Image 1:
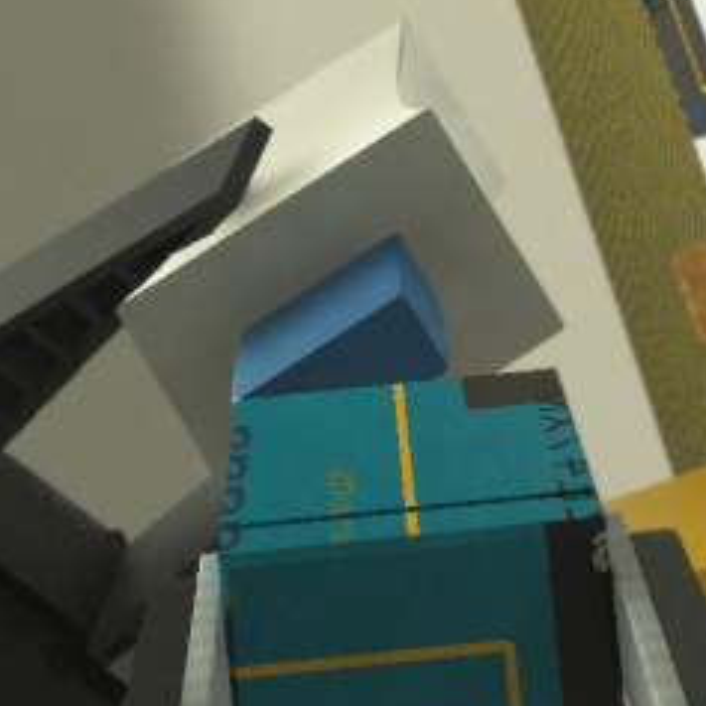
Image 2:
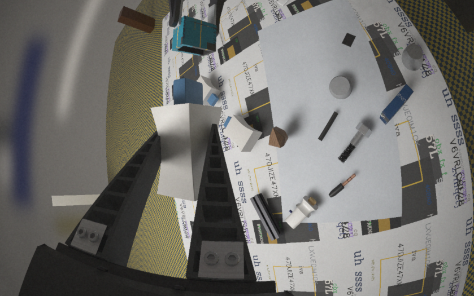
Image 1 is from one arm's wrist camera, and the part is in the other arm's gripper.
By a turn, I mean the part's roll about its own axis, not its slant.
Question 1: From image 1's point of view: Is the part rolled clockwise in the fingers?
Yes
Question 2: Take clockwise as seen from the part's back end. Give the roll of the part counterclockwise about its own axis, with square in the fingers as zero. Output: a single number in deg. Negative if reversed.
21
